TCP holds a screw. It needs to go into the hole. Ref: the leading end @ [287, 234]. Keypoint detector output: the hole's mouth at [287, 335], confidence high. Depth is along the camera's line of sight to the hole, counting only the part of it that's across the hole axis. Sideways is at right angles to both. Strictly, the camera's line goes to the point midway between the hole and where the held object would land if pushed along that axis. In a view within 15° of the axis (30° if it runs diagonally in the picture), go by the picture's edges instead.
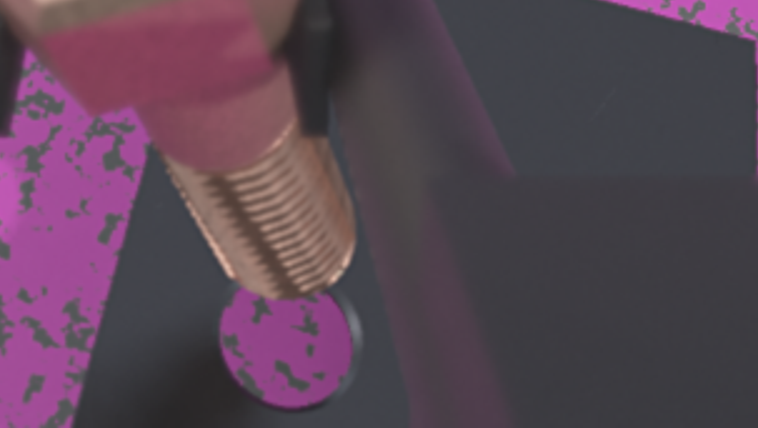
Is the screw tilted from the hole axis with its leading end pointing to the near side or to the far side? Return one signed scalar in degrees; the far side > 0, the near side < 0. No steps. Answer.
+11
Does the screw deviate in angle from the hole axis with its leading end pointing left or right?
right
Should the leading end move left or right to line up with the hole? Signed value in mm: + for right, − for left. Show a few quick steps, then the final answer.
Leading end at [287, 234], hole at [287, 335]
Gap along the axis ≈ 25.0 mm
Pushed straight in, it lands at [253, 314]
Its miss has a component of 39.8 px left
Scale that way ≈ 8.17 px/mm
Offset = 39.8 / 8.17 = 4.9 mm
Answer: +4.9
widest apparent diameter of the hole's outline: 139 px
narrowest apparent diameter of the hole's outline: 126 px
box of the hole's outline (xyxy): [221, 270, 354, 403]
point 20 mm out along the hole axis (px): [318, 273]
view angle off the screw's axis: 23 degrees
